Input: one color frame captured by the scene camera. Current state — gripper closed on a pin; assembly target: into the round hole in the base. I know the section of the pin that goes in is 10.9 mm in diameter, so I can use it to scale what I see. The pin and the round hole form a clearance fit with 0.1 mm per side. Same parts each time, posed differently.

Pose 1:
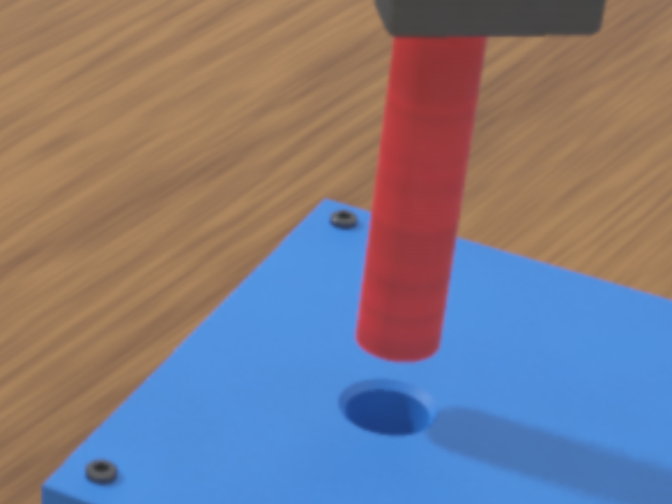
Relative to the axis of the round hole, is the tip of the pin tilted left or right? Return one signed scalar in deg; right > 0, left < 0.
0
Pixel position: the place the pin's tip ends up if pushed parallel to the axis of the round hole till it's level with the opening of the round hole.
[388, 406]

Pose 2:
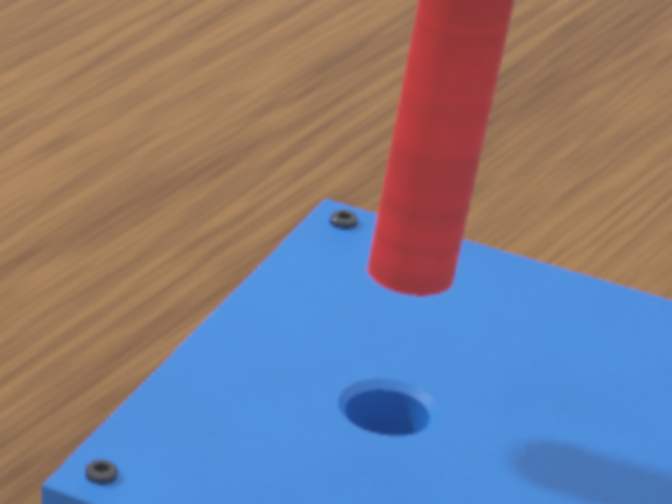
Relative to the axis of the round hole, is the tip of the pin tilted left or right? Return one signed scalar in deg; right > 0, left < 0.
-3
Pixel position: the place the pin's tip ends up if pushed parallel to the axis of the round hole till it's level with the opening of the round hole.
[390, 414]

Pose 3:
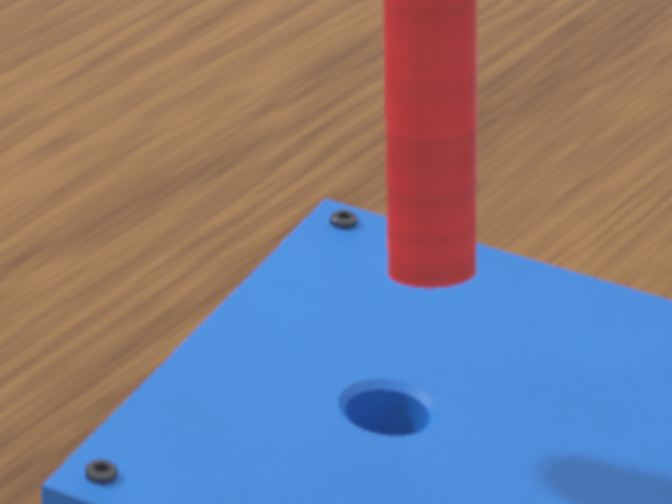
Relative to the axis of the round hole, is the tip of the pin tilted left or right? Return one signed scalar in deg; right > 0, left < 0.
8
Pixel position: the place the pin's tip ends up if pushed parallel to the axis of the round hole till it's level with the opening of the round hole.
[408, 425]
